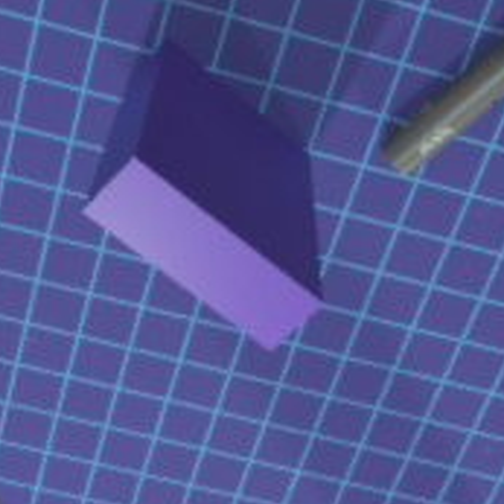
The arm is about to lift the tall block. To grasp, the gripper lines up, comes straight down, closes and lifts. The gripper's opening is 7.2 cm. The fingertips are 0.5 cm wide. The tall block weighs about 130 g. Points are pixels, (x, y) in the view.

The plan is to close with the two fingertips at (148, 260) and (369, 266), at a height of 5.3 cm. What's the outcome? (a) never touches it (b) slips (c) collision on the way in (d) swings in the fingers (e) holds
b
